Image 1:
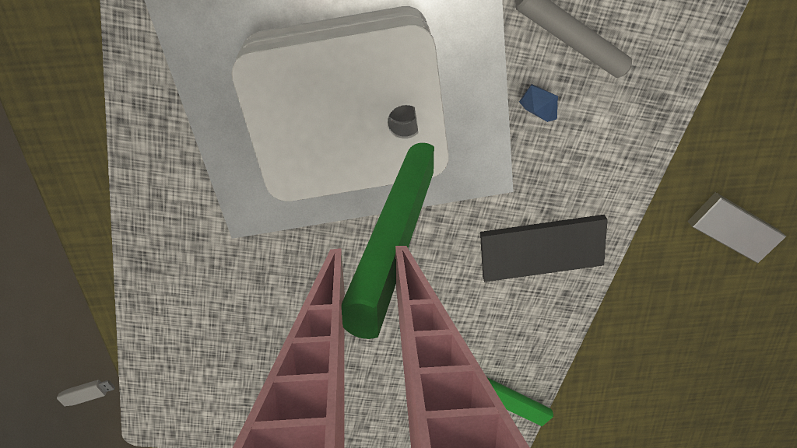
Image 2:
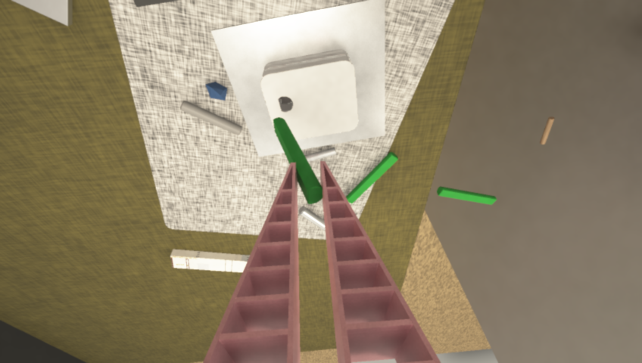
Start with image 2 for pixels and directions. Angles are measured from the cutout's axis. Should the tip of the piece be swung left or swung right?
It should be swung right.

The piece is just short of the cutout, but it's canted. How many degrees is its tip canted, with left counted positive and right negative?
+15°

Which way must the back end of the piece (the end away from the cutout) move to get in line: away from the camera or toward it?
Away from the camera

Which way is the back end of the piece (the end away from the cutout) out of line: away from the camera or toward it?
Toward it

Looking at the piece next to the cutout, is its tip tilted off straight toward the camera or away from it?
Its tip is tilted off away from the camera.

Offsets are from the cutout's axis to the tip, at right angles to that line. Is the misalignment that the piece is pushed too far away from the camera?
Yes

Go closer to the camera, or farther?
Closer.

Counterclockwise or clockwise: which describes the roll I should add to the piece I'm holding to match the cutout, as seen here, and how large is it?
Counterclockwise, 8°.

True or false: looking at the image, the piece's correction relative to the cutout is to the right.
True

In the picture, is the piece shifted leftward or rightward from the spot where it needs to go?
It's shifted leftward.
